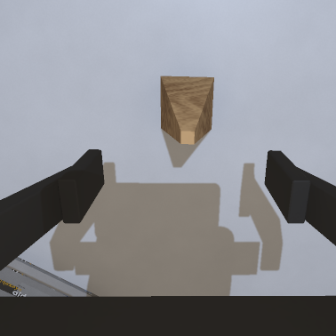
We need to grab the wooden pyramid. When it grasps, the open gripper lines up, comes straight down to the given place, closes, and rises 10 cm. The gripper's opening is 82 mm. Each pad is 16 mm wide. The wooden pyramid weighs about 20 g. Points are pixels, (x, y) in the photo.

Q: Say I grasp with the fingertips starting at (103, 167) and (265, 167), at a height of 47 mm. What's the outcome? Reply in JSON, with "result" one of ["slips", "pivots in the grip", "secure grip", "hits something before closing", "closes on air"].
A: {"result": "closes on air"}
